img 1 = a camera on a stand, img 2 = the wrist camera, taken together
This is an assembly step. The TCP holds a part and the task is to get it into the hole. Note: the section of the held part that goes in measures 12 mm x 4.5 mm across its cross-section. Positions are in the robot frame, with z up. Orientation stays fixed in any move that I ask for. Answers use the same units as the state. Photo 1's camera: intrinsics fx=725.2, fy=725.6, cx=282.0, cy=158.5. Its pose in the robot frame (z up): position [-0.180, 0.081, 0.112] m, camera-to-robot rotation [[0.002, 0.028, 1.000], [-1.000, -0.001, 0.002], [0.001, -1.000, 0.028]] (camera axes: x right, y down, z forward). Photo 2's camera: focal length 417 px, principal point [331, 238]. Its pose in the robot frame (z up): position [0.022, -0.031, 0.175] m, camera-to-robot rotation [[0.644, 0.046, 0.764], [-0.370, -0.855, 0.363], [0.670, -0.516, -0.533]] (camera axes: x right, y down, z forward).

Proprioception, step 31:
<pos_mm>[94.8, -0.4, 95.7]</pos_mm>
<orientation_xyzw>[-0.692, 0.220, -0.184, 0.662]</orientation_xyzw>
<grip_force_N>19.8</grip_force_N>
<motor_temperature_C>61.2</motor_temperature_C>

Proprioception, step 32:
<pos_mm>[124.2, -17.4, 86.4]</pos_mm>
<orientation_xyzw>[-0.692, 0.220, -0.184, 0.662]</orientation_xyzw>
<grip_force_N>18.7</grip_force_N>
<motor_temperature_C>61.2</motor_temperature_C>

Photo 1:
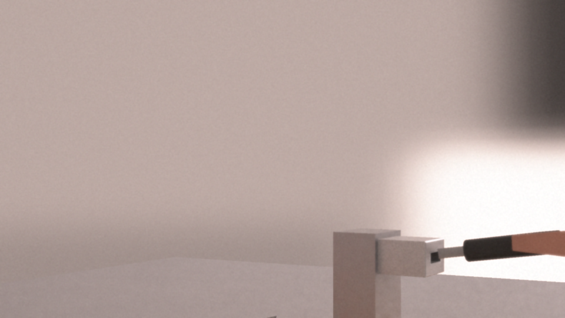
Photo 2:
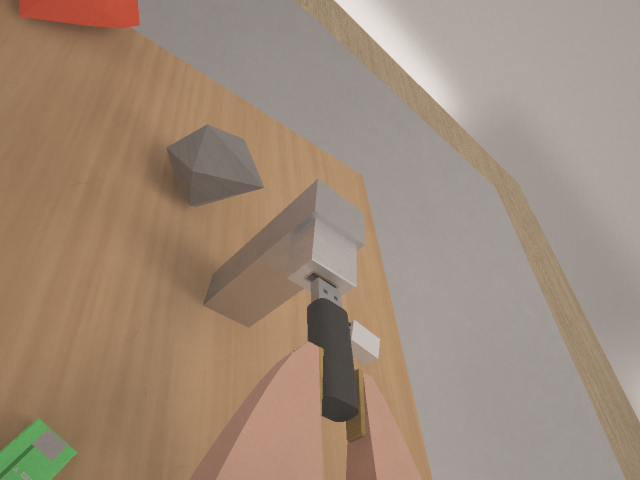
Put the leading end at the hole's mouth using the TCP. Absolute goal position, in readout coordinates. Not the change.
[125.3, -14.4, 84.5]
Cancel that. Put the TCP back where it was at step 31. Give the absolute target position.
[94.8, -0.4, 95.7]
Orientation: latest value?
[-0.692, 0.220, -0.184, 0.662]
